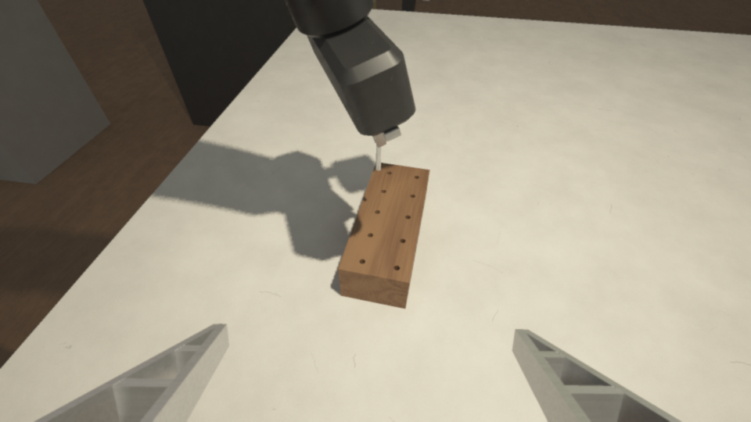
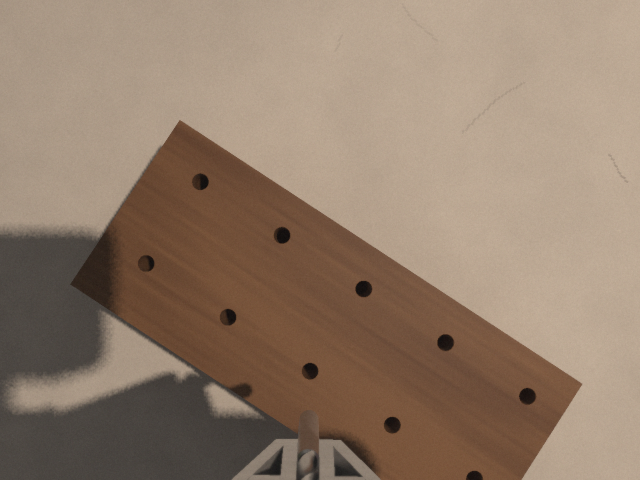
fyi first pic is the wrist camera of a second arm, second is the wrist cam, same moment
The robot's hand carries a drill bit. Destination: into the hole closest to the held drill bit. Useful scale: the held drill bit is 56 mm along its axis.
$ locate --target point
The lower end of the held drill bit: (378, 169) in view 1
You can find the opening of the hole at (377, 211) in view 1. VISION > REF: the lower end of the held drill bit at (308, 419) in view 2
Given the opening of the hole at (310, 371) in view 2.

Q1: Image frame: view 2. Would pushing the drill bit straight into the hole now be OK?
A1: Yes. It's lined up and straight, so guide it straight in.
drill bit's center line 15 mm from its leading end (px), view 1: (378, 154)
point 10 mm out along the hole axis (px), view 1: (377, 204)
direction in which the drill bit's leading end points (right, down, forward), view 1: [-0.02, 0.70, 0.72]
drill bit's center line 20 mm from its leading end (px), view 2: (308, 451)
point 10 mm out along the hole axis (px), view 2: (309, 378)
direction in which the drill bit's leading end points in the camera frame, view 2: [-0.01, 0.02, 1.00]
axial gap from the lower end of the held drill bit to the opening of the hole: 49.7 mm
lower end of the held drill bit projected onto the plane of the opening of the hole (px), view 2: (310, 371)
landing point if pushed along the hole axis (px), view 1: (377, 212)
